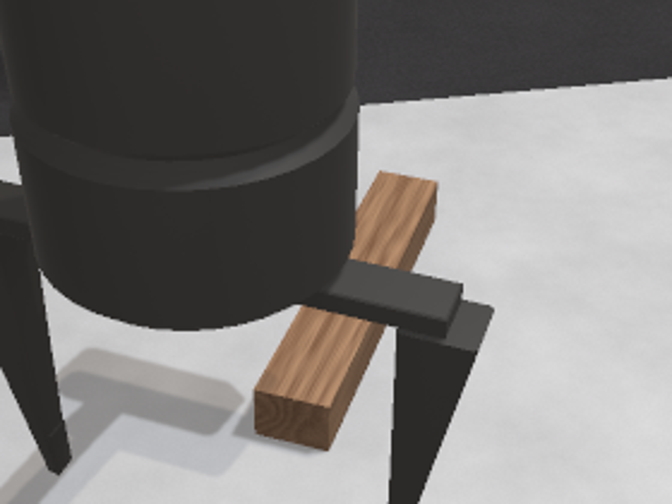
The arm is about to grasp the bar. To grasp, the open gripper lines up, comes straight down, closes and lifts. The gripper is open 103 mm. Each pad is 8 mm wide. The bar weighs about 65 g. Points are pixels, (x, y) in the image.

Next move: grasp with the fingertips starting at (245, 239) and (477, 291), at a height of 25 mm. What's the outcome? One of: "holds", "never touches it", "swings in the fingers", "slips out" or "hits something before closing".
never touches it
